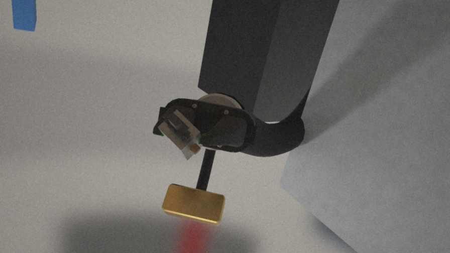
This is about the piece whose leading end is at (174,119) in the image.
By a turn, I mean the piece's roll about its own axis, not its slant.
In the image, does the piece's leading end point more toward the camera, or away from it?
Toward

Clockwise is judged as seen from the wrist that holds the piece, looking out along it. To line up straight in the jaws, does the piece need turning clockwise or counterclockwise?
Clockwise

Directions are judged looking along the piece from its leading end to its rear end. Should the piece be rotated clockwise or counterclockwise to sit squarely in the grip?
Counterclockwise

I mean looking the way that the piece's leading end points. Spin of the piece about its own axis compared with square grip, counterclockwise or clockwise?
Counterclockwise

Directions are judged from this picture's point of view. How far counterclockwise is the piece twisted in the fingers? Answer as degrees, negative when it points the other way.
-31
